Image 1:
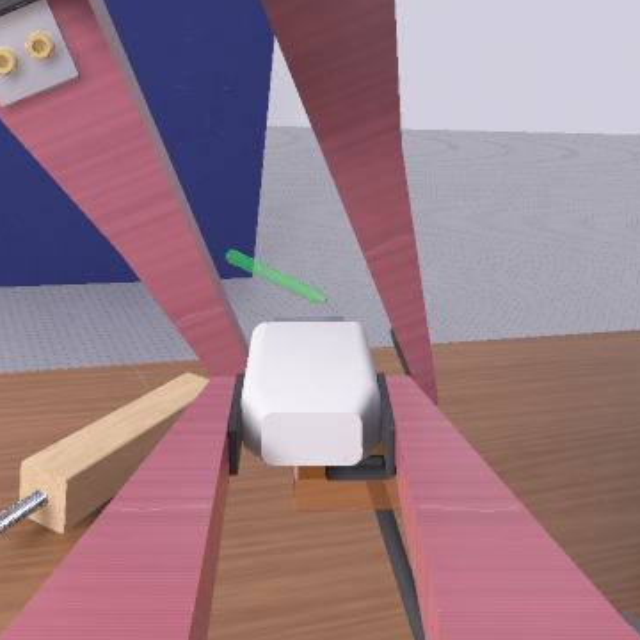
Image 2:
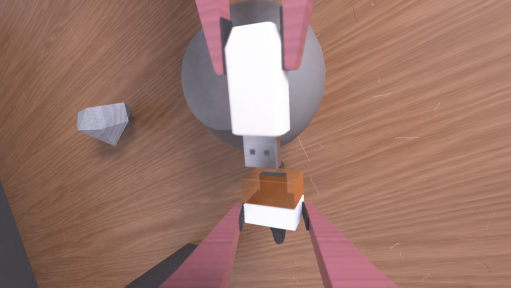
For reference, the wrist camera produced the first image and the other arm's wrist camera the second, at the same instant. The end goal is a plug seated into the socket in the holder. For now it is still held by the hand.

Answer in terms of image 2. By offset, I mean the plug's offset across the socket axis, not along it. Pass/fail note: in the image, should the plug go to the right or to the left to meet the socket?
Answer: To the right
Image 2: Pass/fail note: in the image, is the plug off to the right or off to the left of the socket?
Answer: Off to the left
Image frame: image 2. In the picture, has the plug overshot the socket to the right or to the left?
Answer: It has overshot to the left.
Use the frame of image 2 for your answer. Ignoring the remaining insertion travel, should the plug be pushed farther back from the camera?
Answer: Yes.
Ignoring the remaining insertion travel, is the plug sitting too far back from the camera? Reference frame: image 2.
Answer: No.
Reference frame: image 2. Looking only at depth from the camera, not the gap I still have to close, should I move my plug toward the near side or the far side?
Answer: Toward the far side.
